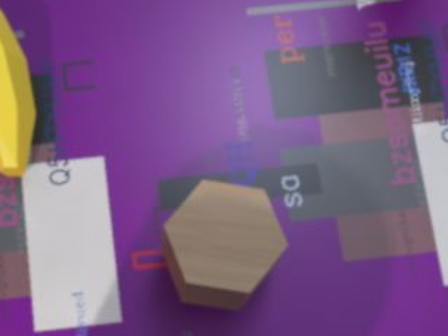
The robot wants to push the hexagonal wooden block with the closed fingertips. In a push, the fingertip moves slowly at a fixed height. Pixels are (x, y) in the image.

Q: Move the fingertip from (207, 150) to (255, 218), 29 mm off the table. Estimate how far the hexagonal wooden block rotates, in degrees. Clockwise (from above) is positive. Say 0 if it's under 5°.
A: 24

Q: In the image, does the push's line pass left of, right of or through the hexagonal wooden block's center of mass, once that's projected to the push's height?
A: Right of it

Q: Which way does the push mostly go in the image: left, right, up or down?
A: down
